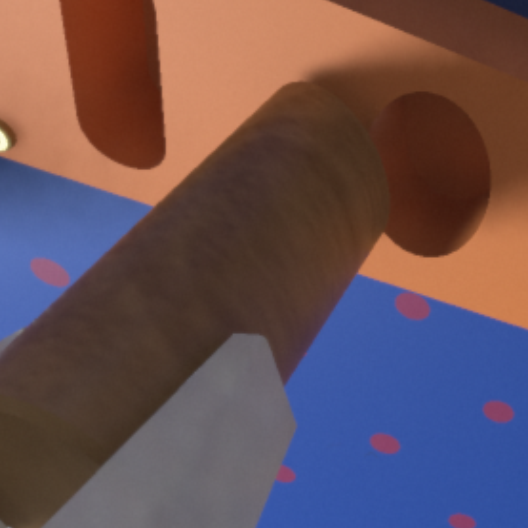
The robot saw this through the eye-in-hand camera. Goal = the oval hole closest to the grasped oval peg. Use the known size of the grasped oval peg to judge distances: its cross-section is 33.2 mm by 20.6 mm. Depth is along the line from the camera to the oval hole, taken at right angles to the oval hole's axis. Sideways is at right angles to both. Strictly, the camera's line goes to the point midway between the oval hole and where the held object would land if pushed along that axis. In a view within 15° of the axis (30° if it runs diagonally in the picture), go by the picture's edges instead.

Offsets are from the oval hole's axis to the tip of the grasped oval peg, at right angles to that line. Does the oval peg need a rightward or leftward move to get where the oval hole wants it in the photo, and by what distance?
Rightward, 14.0 mm
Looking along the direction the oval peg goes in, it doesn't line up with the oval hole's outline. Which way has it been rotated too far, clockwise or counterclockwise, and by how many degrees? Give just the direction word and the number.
counterclockwise 19.2
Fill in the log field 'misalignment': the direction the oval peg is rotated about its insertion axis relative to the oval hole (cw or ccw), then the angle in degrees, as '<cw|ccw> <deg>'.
ccw 19.2
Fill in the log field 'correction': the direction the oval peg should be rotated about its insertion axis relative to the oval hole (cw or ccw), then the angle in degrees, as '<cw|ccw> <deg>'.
cw 19.2
